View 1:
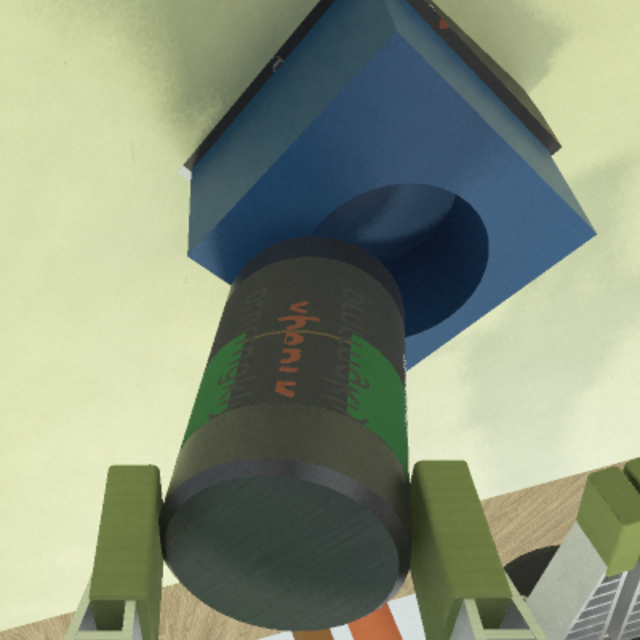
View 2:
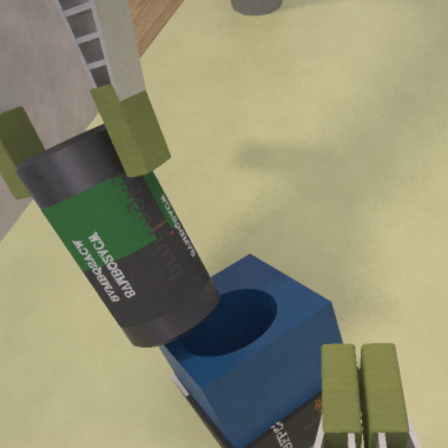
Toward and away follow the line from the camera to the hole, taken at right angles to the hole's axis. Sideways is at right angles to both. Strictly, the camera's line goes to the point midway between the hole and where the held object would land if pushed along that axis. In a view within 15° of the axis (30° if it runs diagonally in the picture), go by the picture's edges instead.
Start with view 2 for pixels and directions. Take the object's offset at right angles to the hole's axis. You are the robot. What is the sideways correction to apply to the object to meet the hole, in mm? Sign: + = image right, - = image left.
+20.4 mm
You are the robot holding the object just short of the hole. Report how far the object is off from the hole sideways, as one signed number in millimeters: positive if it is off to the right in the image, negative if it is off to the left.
-20.4 mm
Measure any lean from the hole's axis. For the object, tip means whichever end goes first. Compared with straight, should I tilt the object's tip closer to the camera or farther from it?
Farther from the camera.
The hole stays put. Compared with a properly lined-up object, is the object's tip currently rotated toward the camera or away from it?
The tip is rotated 12° toward the camera.
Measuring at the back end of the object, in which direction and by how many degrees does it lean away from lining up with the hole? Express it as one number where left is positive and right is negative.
+3°
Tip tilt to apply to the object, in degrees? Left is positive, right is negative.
+3°
